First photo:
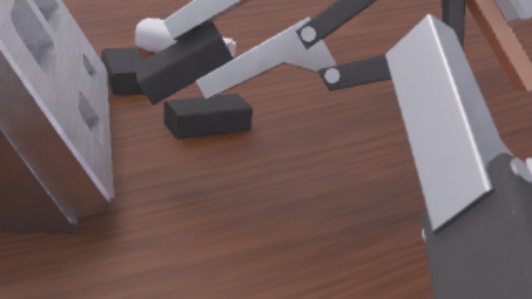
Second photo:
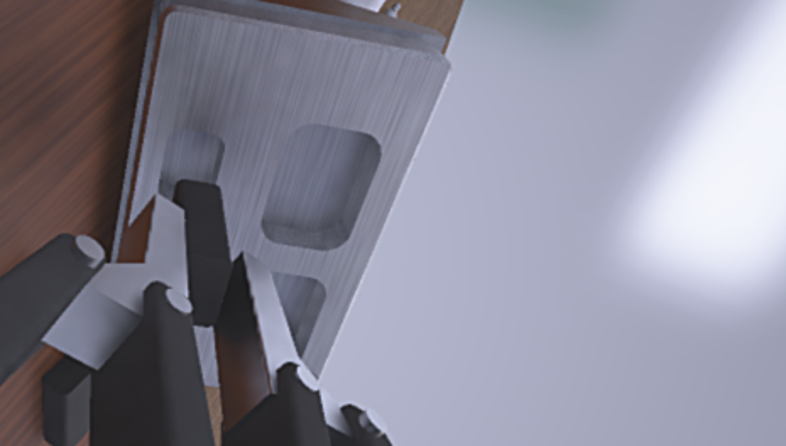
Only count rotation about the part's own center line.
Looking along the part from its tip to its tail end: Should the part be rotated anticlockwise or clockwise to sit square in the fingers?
Anticlockwise
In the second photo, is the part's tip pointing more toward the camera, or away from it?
Away
